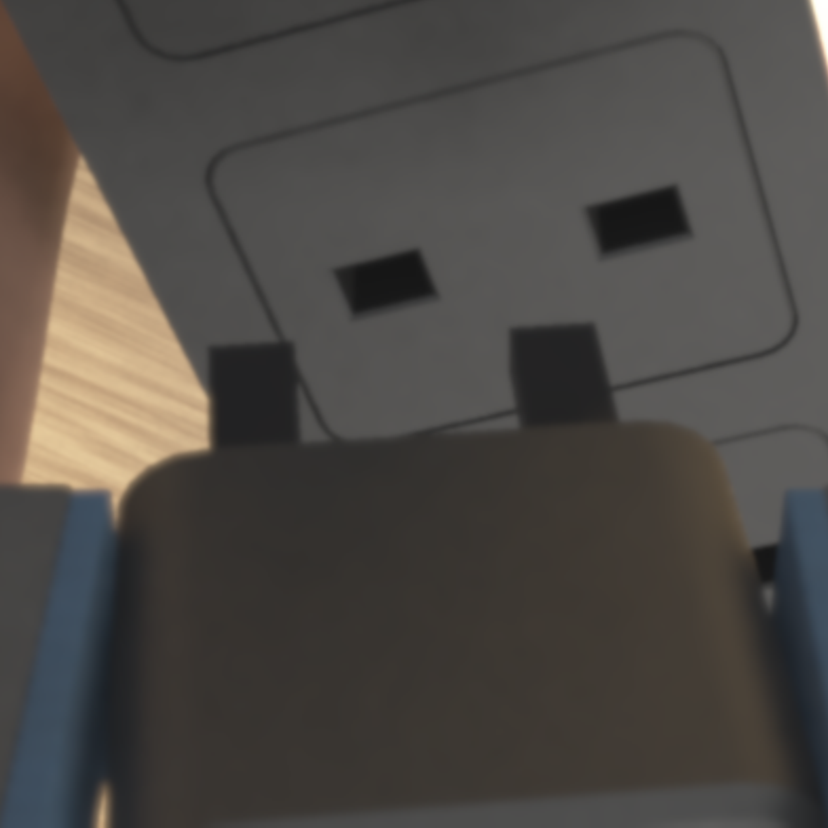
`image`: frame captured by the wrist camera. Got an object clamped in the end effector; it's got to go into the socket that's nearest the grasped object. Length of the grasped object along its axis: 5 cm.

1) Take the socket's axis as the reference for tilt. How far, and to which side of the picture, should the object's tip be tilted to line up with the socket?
6° to the right
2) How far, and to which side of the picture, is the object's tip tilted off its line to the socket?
6° to the left
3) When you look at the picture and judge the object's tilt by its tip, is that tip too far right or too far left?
The tip is too far left.
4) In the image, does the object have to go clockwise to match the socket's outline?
No.
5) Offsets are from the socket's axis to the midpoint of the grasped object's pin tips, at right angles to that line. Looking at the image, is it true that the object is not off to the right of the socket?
Yes
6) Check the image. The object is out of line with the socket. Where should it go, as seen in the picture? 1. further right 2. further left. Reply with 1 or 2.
1
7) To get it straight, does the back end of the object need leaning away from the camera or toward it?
Away from the camera
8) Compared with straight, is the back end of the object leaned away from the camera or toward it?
Toward the camera
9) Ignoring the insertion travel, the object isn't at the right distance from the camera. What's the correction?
Move it farther from the camera.
